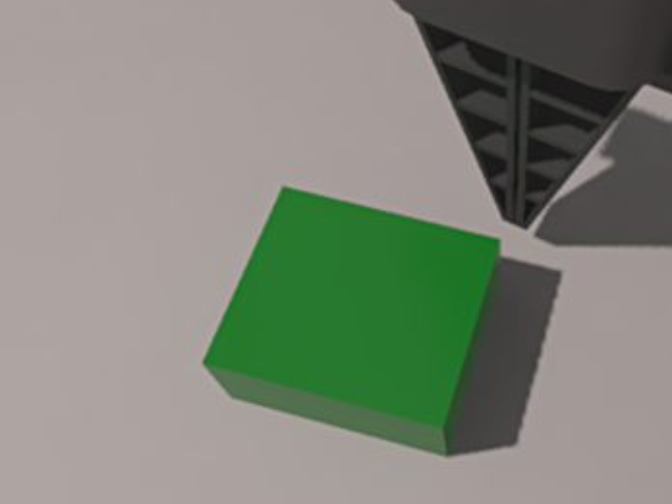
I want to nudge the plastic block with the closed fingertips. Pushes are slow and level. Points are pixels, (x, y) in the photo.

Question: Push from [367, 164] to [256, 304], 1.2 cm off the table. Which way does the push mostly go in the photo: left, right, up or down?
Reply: down

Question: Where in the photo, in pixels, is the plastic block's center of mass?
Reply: [363, 320]

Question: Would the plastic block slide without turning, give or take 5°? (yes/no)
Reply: no
